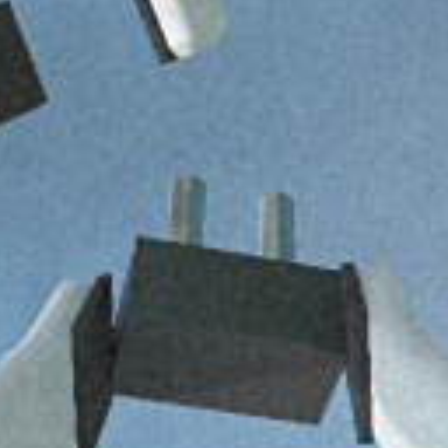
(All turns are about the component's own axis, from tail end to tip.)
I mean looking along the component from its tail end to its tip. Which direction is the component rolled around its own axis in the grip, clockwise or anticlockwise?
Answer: clockwise

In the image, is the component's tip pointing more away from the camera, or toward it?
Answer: away

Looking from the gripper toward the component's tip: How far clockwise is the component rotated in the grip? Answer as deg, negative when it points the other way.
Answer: 16

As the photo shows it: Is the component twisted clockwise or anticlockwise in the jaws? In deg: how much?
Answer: clockwise, 16°

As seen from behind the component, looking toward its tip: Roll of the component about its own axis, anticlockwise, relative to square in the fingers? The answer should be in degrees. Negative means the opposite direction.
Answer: -16
